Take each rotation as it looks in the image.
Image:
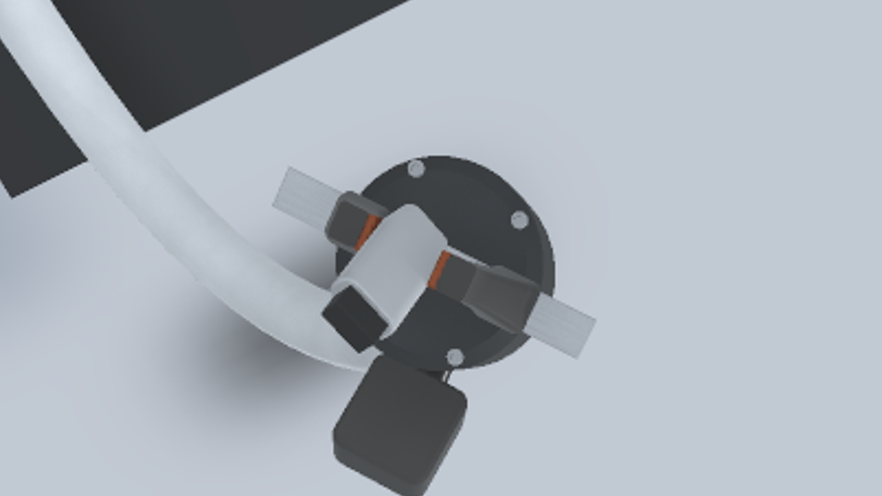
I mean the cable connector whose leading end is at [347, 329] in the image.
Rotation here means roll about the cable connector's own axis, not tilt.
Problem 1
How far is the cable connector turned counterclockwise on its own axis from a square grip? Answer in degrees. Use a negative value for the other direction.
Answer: -30

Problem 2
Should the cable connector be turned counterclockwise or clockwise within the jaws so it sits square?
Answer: Counterclockwise
